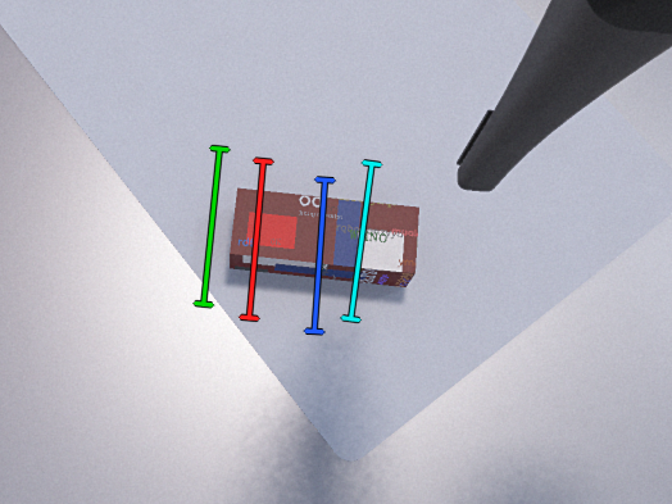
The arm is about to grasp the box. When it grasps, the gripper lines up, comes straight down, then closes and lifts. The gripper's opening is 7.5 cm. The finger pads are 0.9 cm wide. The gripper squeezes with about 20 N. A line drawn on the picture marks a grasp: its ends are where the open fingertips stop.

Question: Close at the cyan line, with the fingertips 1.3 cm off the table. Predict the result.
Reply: It's held firmly, and lifts cleanly.
